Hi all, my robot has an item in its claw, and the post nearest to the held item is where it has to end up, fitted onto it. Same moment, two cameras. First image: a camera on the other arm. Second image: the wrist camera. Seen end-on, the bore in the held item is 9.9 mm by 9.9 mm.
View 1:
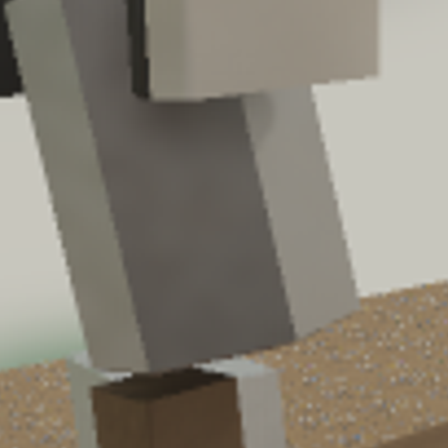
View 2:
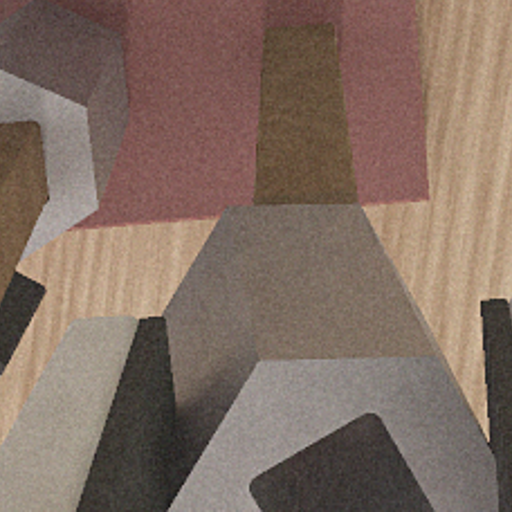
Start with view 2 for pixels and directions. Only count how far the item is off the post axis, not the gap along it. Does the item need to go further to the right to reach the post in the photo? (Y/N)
Y
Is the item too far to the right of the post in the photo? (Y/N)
N
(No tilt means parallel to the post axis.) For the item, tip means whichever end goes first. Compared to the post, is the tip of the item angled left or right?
Left.
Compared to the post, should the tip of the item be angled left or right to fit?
Right.
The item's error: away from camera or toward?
Away from the camera.
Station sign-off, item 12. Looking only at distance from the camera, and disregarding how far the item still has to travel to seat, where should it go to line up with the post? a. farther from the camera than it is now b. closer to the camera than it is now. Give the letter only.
b
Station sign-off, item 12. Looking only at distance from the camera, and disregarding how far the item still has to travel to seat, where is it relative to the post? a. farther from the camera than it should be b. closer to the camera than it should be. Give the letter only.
a
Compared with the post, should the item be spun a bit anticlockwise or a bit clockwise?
clockwise
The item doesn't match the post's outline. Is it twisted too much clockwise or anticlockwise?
anticlockwise
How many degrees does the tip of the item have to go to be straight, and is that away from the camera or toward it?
3°, toward the camera
